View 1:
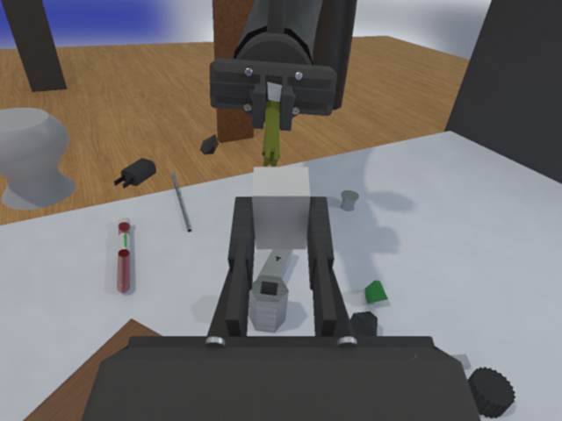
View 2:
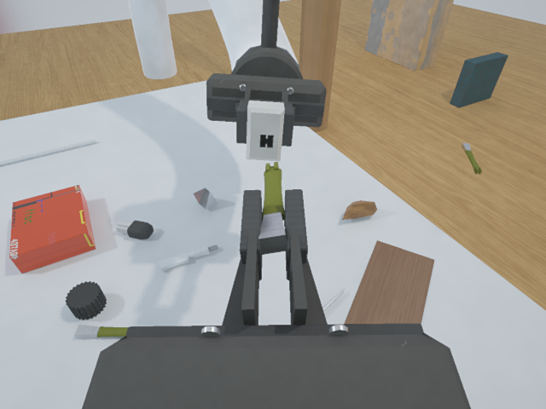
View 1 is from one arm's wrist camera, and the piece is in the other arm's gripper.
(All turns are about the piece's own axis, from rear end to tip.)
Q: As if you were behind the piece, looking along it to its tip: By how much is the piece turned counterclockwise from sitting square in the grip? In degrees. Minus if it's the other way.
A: 10
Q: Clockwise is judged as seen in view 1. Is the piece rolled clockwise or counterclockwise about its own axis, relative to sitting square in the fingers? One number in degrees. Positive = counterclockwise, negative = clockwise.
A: -10
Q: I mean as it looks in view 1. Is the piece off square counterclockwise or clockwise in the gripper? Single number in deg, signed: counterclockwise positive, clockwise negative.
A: -10
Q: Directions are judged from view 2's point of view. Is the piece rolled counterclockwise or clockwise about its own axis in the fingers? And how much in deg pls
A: Counterclockwise, 10°
